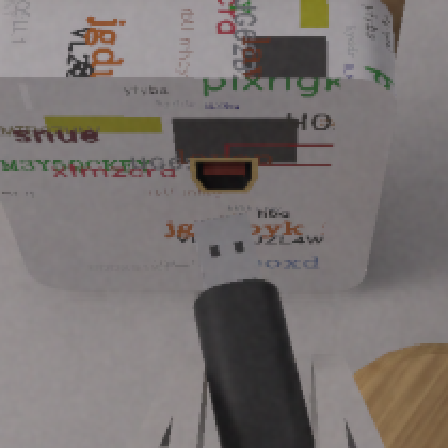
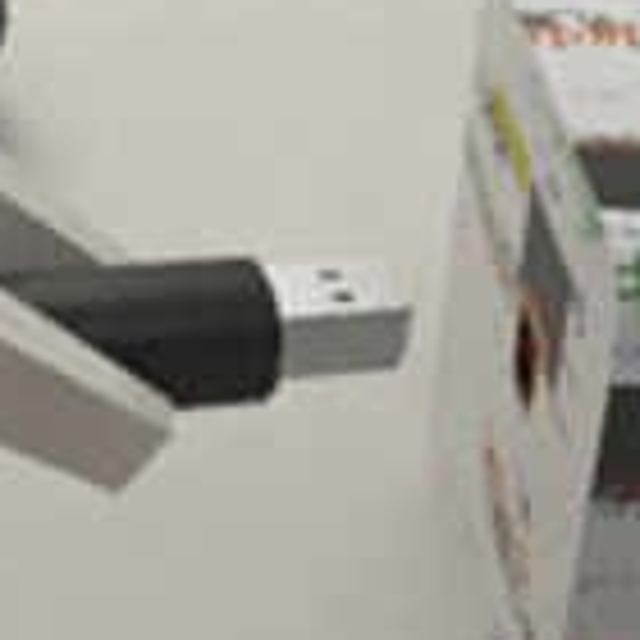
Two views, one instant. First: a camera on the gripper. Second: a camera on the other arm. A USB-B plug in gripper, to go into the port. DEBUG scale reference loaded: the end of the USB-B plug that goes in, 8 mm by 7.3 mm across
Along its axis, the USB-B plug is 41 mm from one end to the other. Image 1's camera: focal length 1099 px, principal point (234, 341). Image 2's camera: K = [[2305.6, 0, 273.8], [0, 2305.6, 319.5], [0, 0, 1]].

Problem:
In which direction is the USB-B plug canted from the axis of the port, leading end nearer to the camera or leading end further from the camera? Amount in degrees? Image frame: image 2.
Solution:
Further, 11°
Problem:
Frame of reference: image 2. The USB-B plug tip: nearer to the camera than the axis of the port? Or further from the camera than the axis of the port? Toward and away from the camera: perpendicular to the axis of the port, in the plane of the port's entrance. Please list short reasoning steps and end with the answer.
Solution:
Image 2: leading end at (393, 316), port at (525, 358)
Image 1: leading end at (220, 229), port at (224, 175)
Let g be the gap along the axis, d the offset away from image 2's camera, and s the offset downward in image 2
s ≈ -3.6 mm
In image 2 it looks 11.5 mm out along the axis: 0.98 g + 0.22 d = 11.5
In image 1 it looks -0.3 mm across the axis (right is positive): -0.81 d + 0.59 s = -0.3
Solving: g = 12.2 mm, d = -2.3 mm
Final answer: Nearer
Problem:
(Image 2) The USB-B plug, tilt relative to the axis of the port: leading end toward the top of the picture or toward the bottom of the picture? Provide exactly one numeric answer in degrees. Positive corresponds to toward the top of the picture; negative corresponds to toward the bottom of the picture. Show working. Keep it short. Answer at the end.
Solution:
Leading end at (393, 316)
20 mm back along its center line: (171, 336)
If it were straight, that would be at (163, 314)
The difference has a component of 21.6 px toward the bottom of the picture
At about 11.75 px/mm, that's 21.6 / 11.75 = 1.8 mm
Its tail end leans asin(1.8 / 20) = 5° that way, so its leading end points toward the top of the picture
Final answer: 5
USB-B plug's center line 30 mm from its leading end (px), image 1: (260, 414)
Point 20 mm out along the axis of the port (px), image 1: (221, 289)
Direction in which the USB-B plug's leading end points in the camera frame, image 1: [-0.19, -0.88, 0.44]
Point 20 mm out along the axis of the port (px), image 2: (301, 357)
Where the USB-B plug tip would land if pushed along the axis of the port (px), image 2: (531, 318)
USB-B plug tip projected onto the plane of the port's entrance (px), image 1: (222, 160)
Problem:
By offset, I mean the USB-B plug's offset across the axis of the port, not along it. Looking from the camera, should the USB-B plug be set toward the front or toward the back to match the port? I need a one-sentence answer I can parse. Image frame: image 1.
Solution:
It should be set toward the back.
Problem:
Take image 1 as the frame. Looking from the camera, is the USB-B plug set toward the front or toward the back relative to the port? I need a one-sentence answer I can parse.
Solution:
It is set toward the front.
